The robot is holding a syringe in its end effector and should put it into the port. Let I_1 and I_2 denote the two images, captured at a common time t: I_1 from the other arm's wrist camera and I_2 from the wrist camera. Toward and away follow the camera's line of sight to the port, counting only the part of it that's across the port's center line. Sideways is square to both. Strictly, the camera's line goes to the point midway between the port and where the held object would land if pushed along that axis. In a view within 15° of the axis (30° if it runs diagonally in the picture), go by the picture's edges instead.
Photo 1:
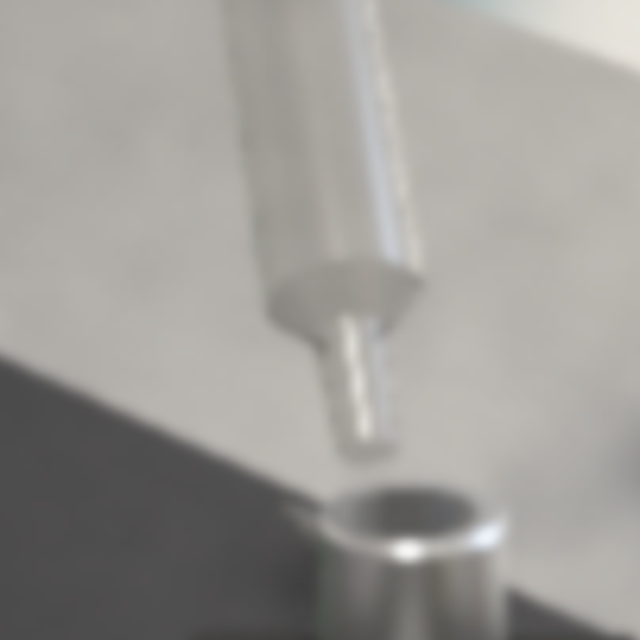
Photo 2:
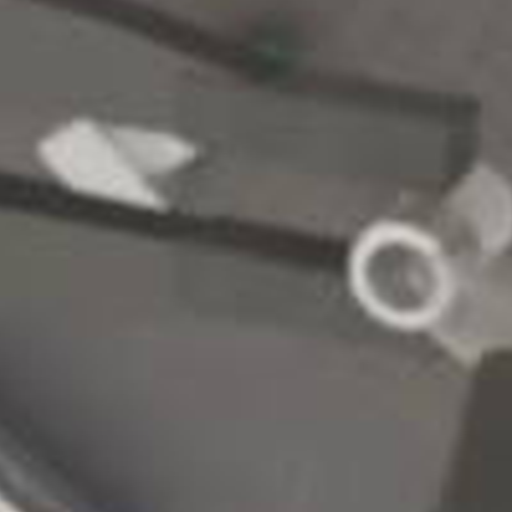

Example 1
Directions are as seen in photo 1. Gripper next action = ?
Swing the syringe's back end 8 deg right and 45 deg toward the camera, pivoting on its tip. Move the syringe 3 mm right and 4 mm toward the camera. Then guide it straight in.
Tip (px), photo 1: (368, 452)
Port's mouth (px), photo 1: (412, 512)
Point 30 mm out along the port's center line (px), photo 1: (413, 61)
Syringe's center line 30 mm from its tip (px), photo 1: (308, 83)
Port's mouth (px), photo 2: (400, 277)
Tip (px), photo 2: (424, 269)
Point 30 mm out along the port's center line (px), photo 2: (284, 392)
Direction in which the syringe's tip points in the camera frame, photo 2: [-0.48, -0.25, 0.84]
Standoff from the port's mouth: 3 mm
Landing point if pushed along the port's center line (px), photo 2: (433, 260)
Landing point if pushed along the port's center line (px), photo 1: (368, 490)

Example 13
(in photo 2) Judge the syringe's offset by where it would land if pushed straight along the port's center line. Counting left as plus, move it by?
1 mm

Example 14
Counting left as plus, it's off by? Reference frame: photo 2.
-1 mm

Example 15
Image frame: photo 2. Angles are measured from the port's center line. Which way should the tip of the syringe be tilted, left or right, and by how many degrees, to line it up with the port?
Right, 28 degrees

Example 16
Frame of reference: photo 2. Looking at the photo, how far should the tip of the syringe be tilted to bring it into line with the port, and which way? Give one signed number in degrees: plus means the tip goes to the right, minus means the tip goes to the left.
28°
